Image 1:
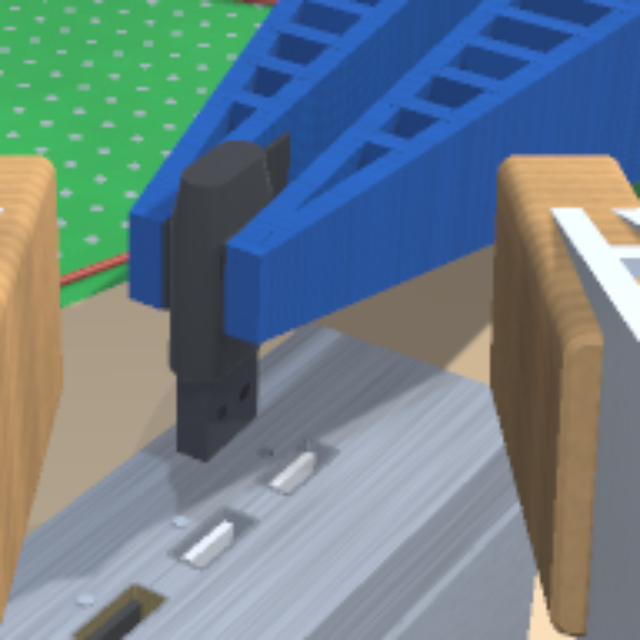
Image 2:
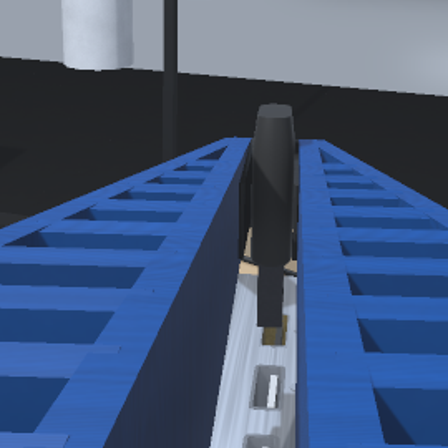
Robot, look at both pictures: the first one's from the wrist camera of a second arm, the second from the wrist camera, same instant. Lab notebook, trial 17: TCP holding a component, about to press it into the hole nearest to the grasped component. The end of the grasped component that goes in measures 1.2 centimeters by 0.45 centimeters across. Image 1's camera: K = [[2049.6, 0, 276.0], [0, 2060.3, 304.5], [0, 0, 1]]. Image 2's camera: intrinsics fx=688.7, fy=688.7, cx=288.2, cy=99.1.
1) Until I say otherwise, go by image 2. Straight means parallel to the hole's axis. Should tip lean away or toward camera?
away
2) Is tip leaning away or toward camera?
toward
